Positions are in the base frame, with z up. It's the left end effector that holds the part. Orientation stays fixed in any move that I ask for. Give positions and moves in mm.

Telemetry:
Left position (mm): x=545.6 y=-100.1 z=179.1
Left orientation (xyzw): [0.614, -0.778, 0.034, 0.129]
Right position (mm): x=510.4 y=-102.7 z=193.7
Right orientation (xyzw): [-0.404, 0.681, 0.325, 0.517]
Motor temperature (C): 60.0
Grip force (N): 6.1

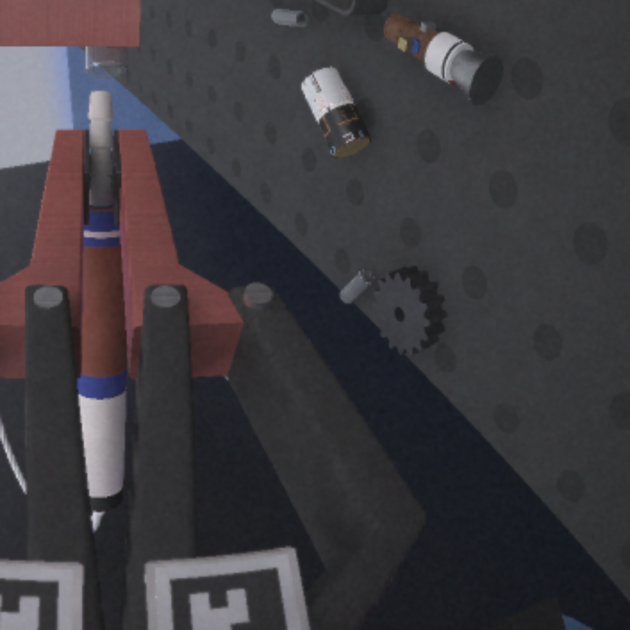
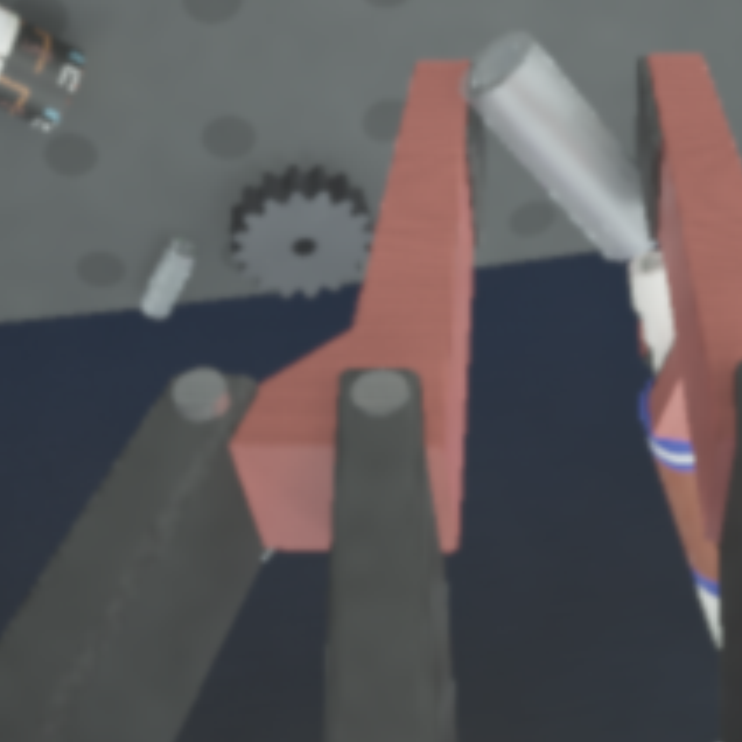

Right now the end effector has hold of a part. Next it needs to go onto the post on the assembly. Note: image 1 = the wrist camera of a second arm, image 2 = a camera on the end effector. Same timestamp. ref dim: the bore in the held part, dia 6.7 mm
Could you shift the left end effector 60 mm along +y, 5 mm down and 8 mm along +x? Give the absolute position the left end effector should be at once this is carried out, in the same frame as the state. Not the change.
x=553.6 y=-40.1 z=174.1
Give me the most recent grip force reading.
6.1 N
